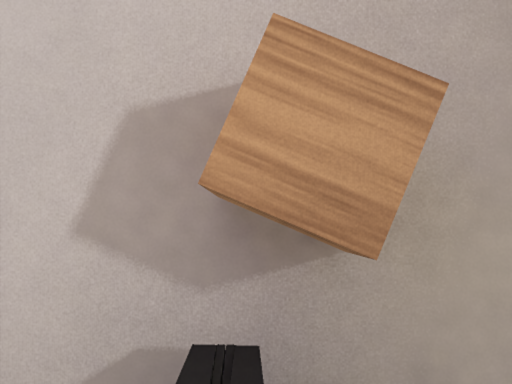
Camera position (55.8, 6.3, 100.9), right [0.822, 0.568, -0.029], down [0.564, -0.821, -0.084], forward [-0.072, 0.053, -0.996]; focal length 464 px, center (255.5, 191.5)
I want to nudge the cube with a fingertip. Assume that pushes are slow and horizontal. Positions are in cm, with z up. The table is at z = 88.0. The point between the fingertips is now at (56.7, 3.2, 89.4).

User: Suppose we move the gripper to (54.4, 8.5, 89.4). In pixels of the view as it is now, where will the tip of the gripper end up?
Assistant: (270, 128)

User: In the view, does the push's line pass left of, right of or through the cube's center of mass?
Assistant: Left of it

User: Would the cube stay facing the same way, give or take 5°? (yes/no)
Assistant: no

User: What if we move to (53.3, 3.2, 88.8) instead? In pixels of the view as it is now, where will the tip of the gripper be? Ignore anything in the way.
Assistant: (121, 272)

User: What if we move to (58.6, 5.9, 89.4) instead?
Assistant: (353, 310)
